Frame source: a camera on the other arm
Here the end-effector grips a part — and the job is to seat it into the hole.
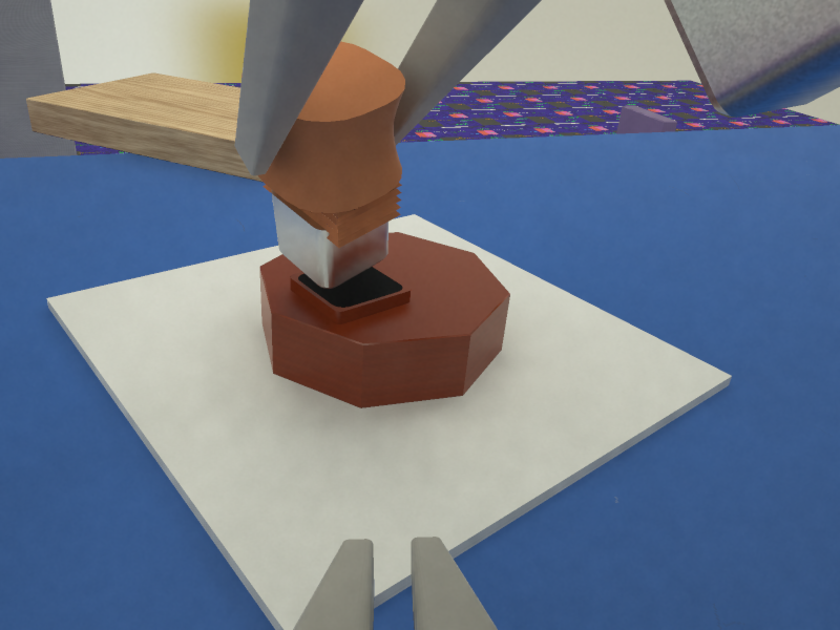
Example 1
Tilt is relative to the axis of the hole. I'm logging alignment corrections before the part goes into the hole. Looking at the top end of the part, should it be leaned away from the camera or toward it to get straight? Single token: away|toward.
away
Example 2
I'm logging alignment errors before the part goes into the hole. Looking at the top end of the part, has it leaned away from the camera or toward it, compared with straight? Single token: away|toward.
toward
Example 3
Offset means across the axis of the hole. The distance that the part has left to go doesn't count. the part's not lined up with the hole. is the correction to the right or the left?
to the right
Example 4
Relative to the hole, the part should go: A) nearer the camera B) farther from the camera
B
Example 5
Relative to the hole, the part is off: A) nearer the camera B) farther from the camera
A
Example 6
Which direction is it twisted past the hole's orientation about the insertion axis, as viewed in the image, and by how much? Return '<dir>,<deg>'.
counterclockwise,4.4
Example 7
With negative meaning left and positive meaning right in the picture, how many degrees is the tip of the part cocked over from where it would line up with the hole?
2.9°
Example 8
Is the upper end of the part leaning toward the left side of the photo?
Yes
